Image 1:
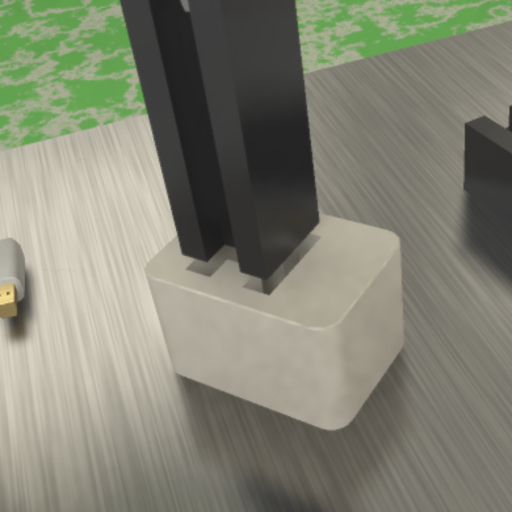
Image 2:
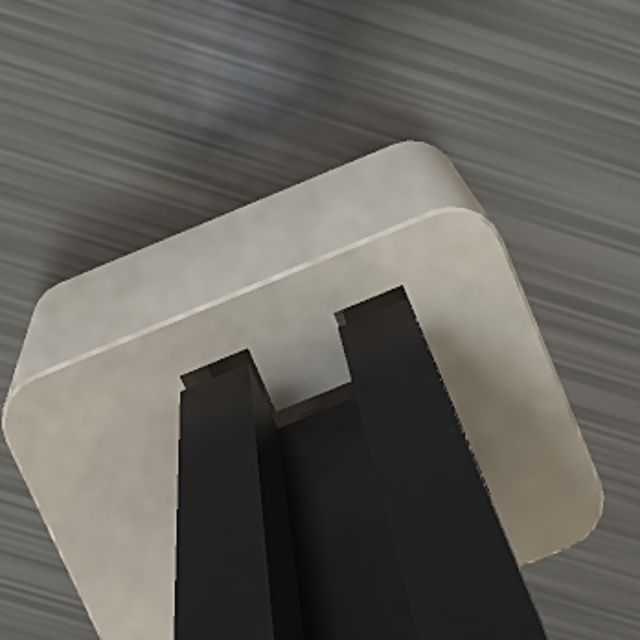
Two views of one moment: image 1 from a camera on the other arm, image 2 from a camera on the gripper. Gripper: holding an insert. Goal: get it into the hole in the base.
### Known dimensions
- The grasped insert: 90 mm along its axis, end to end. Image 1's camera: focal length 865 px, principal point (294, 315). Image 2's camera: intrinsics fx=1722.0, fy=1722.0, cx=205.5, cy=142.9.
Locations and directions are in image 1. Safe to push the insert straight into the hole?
Yes. It's lined up and straight, so slide it straight in.
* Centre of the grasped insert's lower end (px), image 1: (251, 238)
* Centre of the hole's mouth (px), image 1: (254, 252)
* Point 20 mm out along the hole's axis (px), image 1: (244, 201)
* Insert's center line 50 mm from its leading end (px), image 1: (226, 95)
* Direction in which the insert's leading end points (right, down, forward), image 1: [0.11, 0.75, 0.66]
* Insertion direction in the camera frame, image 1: [0.11, 0.75, 0.66]
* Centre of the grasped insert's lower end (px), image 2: (339, 452)
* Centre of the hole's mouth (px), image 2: (336, 435)
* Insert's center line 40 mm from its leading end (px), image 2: (369, 591)
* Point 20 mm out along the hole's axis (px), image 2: (349, 495)
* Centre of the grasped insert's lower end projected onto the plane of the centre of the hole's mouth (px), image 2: (336, 435)
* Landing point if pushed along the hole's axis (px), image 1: (254, 252)
